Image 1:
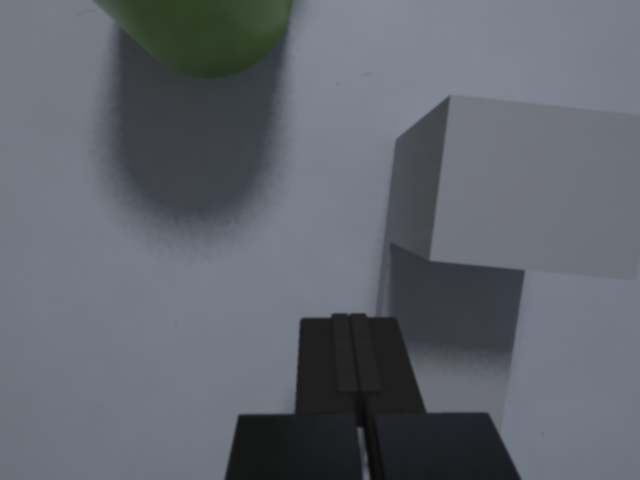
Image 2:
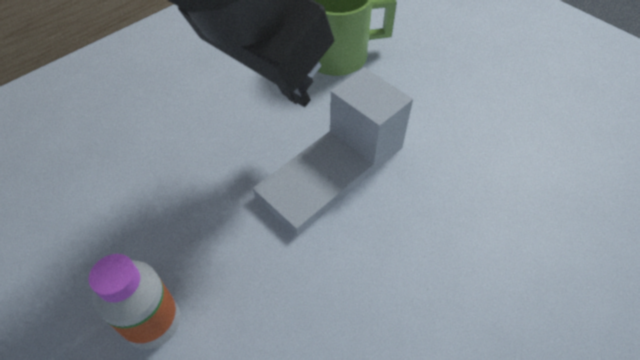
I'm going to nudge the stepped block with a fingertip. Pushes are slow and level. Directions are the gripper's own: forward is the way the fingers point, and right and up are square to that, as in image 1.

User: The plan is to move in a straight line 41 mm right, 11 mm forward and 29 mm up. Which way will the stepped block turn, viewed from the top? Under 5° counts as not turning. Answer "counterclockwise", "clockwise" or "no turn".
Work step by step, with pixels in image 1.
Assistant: The push goes from (348, 330) to (489, 224).
In image 1, it goes mostly right.
The center of mass is at (470, 252). Projected to the push's height, it's at (522, 268).
The push's line passes above the center of mass.
Pushing right, above the center of mass, turns it clockwise.
Answer: clockwise

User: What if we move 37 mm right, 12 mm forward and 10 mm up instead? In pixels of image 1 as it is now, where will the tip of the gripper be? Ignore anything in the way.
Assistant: (464, 279)

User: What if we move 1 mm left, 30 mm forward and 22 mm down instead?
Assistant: (337, 326)
